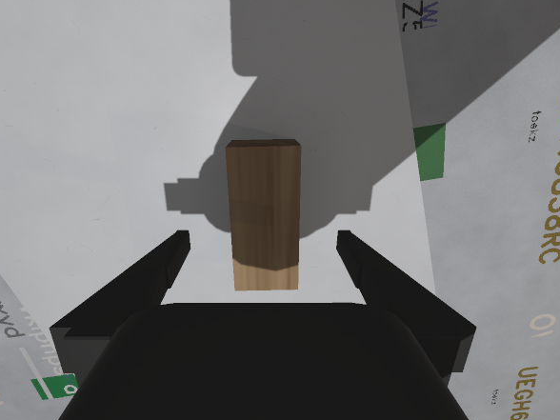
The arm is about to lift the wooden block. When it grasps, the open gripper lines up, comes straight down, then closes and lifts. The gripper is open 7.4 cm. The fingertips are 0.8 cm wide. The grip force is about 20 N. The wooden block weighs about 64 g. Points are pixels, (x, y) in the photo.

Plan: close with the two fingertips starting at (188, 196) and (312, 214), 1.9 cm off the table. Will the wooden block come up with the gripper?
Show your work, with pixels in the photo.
Way in: clear.
The fingers overlap it by 1.3 cm from their tips.
Width at the pads: 4.0 cm
Once gripped, the pads press on it about 10° from head-on.
Weight: about 64 g
Center of mass: (264, 214), 0.6 cm horizontally from the middle of where it's gripped
The pads can hold that.
Answer: Yes.
